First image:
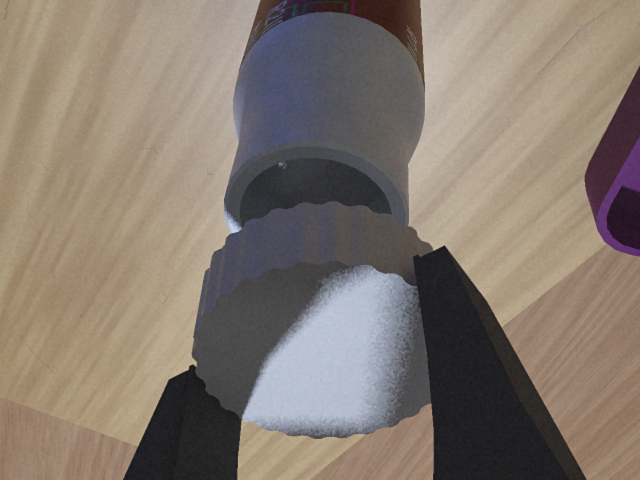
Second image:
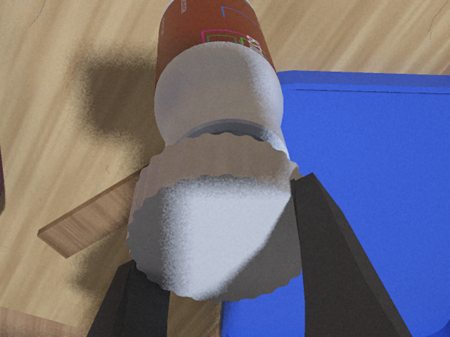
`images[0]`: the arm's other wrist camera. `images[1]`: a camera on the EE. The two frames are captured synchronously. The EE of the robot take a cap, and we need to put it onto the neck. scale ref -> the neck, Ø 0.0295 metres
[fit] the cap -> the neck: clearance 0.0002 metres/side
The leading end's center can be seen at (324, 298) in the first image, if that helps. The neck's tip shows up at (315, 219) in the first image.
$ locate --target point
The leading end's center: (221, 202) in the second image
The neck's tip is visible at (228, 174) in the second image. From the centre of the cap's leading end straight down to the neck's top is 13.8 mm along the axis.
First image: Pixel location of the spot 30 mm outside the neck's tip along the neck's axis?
(296, 373)
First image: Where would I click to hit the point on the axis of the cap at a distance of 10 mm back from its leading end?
(325, 349)
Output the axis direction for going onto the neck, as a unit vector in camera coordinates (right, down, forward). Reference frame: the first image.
[0.08, -0.68, 0.73]
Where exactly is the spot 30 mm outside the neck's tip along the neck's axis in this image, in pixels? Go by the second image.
(241, 271)
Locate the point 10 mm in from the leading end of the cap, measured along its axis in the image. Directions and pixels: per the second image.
(221, 238)
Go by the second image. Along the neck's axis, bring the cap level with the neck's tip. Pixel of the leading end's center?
(217, 163)
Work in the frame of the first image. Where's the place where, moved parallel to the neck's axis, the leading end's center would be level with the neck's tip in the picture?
(330, 235)
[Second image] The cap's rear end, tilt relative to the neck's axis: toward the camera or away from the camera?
away
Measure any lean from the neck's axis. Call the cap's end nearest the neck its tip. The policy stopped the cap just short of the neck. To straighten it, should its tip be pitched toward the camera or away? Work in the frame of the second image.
Its tip should be pitched away from the camera.
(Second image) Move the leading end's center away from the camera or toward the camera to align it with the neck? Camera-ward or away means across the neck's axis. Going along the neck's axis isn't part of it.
away
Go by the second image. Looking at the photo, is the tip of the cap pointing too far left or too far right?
It's pointing too far right.
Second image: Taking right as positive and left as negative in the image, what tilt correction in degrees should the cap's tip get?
-5°
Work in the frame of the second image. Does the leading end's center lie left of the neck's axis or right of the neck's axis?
left
